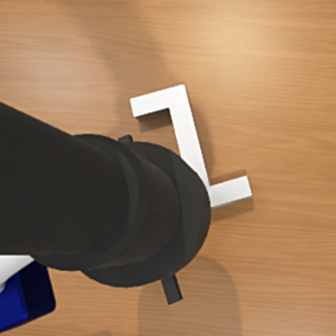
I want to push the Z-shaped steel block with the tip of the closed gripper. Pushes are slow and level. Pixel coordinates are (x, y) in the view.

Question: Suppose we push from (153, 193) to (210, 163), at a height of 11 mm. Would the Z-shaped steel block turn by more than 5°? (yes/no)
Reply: yes

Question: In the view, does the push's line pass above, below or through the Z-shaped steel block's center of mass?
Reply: Below it
